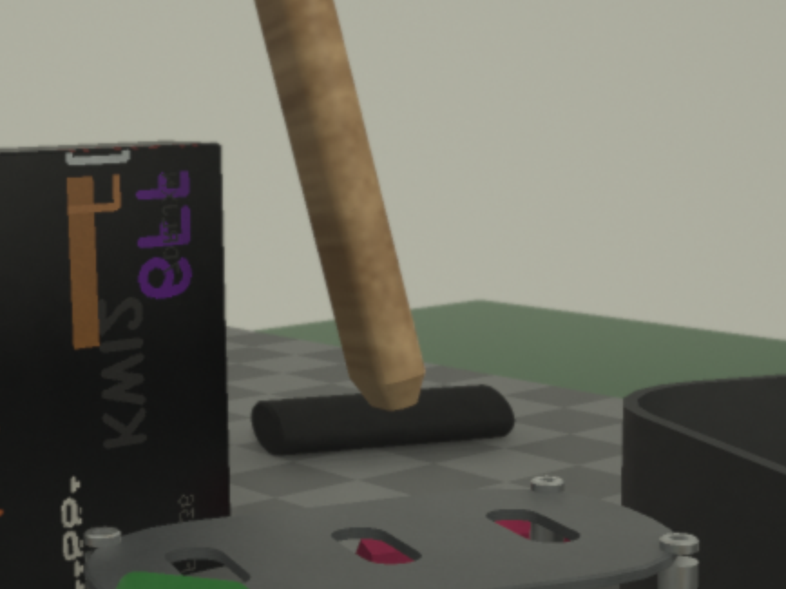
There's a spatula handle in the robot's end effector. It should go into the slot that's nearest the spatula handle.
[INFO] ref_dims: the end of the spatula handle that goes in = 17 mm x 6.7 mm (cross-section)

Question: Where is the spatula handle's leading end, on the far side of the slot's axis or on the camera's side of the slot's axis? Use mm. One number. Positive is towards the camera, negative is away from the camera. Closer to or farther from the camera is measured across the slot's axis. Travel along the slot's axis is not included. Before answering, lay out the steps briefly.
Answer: Bottom at [393, 404], slot at [375, 545]
Gap along the axis ≈ 18.9 mm
Pushed straight in, it lands at [394, 542]
Its miss has a component of 2.5 px away from the camera
Scale that way ≈ 2.12 px/mm
Offset = 2.5 / 2.12 = 1.2 mm
So: -1.2
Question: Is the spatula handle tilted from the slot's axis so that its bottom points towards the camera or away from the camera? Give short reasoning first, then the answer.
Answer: If it were straight, the spatula handle would be seen about 79° from end-on
It's seen about 80° from end-on
Its top leans 80 - 79 = 1° away from the camera, so its bottom points towards the camera
So: Towards
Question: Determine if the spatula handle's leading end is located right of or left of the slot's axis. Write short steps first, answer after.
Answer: Bottom at [393, 404], slot at [375, 545]
Gap along the axis ≈ 18.9 mm
Pushed straight in, it lands at [394, 542]
Its miss has a component of 19.5 px right
Scale that way ≈ 7.49 px/mm
Offset = 19.5 / 7.49 = 2.6 mm
So: Right
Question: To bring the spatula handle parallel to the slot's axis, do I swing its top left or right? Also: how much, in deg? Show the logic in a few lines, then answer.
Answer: Bottom at [393, 404]
50 mm back along its center line: [300, 30]
If it were straight, that would be at [391, 16]
The difference has a component of 91.6 px left
At about 7.87 px/mm, that's 91.6 / 7.87 = 11.6 mm
Its top leans asin(11.6 / 50) = 13° that way, so its bottom points right
So: Right, 13°
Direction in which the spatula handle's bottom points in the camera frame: [0.25, 0.96, 0.13]
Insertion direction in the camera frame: [0.02, 0.98, 0.18]
